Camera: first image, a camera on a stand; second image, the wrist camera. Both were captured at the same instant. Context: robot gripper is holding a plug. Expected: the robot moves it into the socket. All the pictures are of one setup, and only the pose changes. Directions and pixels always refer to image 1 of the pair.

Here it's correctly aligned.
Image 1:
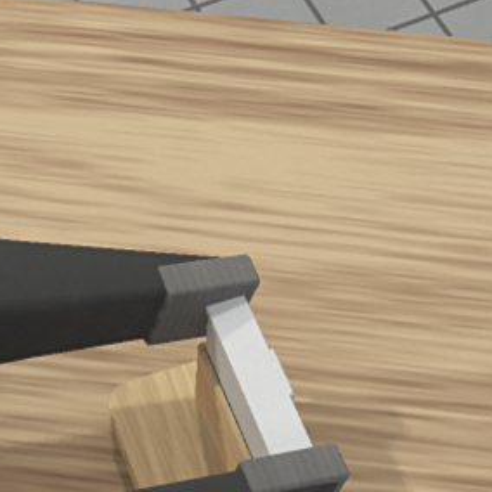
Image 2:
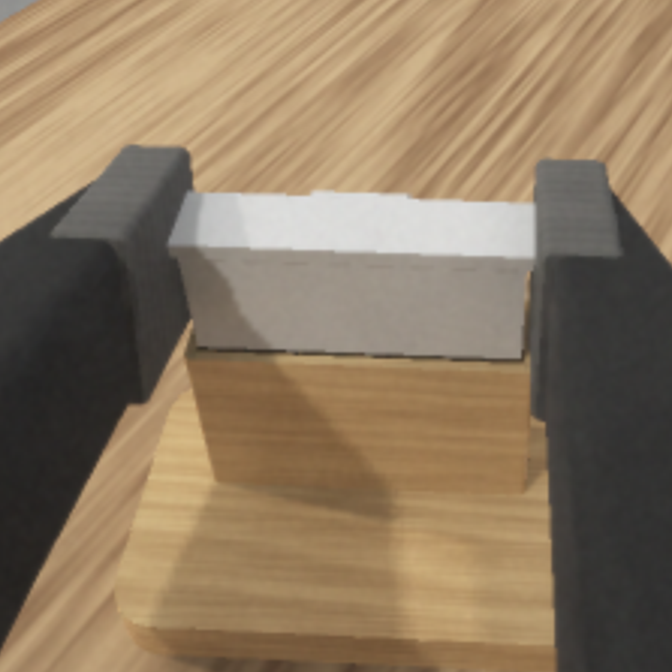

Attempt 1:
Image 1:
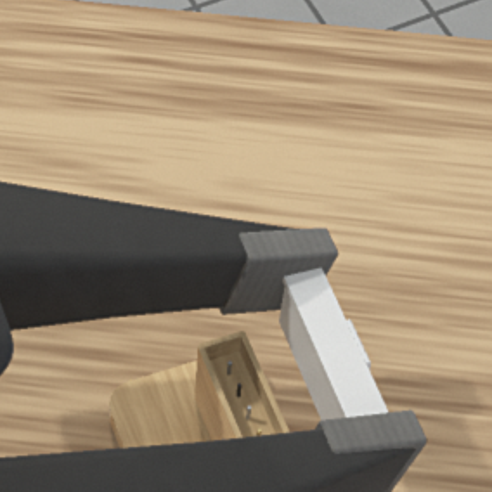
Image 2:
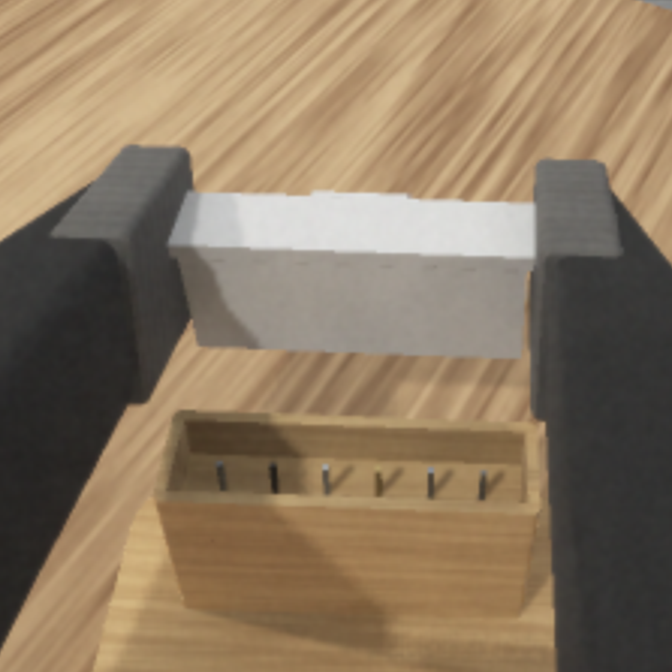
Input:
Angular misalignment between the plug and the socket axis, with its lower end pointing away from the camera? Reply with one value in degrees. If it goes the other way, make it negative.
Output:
-3
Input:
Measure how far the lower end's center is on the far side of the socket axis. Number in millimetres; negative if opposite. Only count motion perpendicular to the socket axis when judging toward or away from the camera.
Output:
8.8
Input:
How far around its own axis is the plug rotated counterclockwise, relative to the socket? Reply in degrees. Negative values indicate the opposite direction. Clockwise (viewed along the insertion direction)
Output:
-2

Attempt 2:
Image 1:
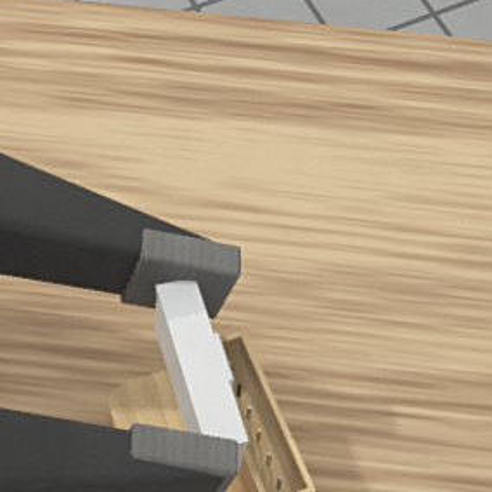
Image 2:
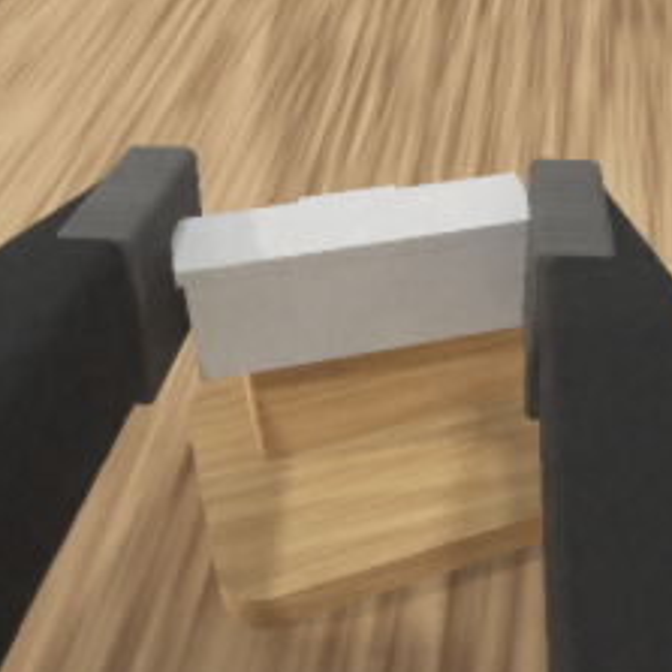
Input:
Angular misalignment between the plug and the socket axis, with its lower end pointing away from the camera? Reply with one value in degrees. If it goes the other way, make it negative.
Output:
1
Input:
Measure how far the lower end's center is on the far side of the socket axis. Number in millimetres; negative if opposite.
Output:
1.4
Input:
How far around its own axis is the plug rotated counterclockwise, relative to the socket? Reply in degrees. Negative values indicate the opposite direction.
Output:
-5
